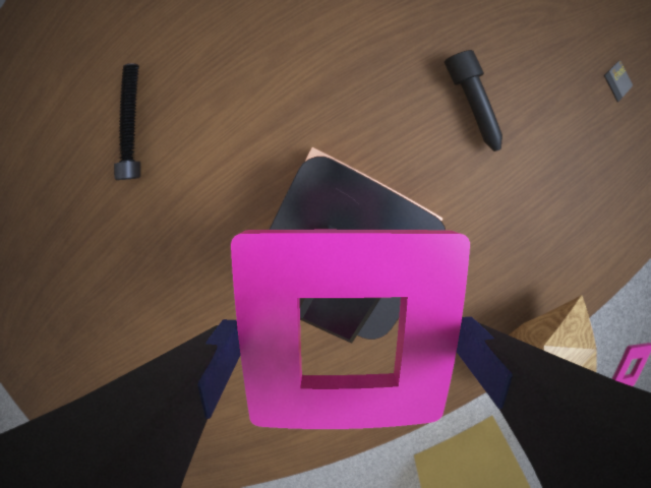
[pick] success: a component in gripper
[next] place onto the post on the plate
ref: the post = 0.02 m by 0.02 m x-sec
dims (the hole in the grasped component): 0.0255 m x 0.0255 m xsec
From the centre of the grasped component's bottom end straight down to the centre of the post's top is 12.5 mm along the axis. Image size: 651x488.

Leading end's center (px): (349, 334)
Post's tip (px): (339, 308)
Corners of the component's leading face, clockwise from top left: (238, 229), (459, 230), (434, 407), (255, 411)
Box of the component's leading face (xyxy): [238, 229, 459, 411]
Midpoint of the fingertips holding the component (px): (350, 336)
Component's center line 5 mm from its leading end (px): (351, 343)
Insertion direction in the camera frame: [0.03, -0.24, 0.97]
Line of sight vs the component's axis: 27°
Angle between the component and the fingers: 0°
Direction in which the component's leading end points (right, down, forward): [0.00, -0.18, 0.98]
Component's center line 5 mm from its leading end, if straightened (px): (350, 344)
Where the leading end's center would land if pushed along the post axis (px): (348, 313)
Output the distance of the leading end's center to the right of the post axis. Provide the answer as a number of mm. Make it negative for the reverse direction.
3
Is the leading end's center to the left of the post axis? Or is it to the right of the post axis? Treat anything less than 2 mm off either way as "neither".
Right
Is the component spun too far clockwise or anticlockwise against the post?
anticlockwise
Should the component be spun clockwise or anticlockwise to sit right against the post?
clockwise
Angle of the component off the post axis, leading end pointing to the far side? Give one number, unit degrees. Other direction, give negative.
4
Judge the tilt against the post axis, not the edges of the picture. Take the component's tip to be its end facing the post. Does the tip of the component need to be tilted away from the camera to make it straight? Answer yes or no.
no
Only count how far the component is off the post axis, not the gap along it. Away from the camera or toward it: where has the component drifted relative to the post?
Away from it
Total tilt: 4°
